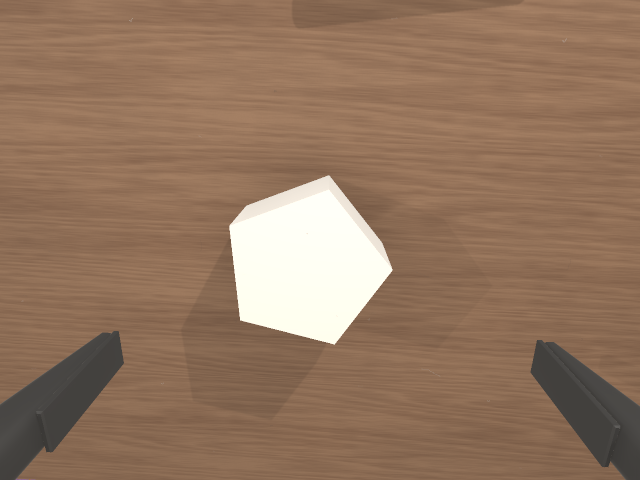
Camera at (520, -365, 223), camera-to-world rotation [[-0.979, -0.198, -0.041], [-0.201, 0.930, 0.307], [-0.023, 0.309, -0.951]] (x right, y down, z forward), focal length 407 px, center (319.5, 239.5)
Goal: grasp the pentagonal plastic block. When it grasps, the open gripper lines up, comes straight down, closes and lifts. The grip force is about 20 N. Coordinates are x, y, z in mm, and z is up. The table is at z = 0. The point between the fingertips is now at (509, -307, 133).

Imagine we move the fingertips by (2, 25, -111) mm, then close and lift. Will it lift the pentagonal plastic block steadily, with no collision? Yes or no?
Yes

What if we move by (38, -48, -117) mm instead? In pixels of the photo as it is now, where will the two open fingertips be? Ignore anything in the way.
(165, 115) and (379, 117)

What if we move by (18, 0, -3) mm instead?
(55, 327) and (458, 336)

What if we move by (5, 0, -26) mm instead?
(147, 297) and (478, 304)

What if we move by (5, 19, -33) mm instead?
(149, 337) and (451, 343)
